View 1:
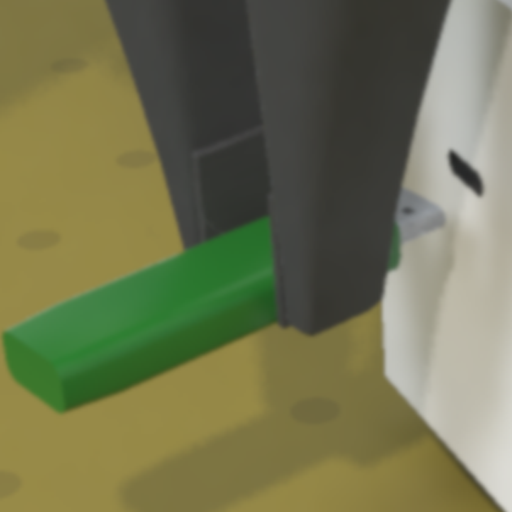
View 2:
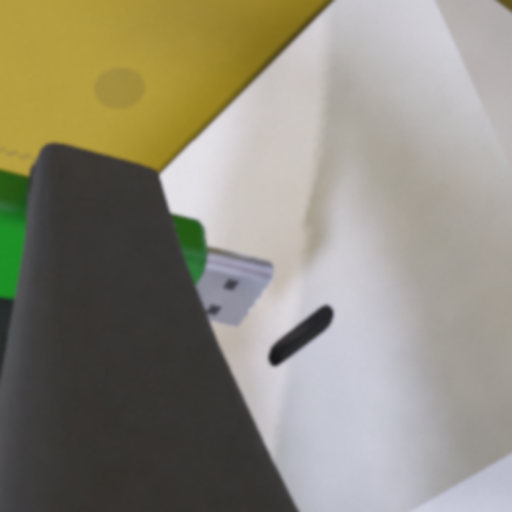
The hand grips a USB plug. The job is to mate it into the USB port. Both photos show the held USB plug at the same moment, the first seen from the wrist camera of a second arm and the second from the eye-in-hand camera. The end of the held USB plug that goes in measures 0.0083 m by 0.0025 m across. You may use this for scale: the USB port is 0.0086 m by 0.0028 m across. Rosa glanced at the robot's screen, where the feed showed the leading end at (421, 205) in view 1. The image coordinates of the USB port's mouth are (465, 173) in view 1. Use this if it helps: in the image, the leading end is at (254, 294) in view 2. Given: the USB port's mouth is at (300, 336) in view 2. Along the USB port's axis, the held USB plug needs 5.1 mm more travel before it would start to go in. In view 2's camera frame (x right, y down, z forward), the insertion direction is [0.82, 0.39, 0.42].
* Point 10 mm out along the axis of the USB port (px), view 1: (376, 193)
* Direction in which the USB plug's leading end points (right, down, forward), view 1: [0.75, -0.42, 0.50]
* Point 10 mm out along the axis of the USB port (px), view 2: (216, 295)
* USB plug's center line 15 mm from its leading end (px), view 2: (98, 257)
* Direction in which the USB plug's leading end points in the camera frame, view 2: [0.95, 0.23, 0.23]
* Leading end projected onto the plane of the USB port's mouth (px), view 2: (295, 315)
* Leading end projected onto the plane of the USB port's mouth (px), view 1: (465, 194)
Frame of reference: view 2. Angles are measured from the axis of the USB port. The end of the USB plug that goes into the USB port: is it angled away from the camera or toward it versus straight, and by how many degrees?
Toward the camera, 11°
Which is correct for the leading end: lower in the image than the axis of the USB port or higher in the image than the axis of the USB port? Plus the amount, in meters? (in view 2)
Higher, 0.0015 m
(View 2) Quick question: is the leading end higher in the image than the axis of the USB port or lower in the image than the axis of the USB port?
Higher
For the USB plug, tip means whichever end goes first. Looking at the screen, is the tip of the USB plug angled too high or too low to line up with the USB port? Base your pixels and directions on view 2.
Too high
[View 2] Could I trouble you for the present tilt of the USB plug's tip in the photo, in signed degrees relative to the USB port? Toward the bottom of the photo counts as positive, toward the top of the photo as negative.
-12°
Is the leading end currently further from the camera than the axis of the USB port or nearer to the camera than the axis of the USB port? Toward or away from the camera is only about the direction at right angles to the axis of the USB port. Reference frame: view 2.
Further
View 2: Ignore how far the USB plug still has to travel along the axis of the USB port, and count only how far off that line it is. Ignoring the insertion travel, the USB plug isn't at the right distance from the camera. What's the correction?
Bring it closer to the camera.
